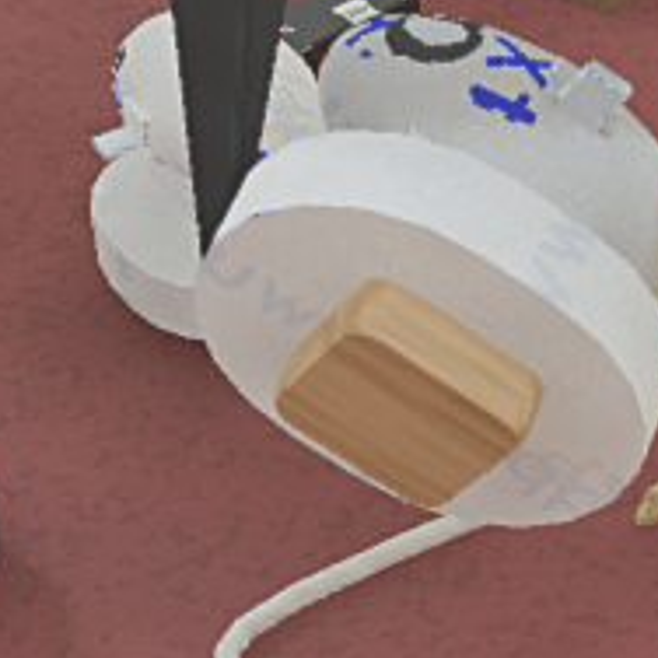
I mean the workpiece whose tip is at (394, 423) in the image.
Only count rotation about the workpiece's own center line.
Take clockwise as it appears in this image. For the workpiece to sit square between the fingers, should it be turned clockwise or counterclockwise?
Counterclockwise
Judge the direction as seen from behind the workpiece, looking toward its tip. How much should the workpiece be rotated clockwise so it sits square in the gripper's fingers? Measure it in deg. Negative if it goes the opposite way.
30.7
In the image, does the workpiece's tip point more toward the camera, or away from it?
Toward
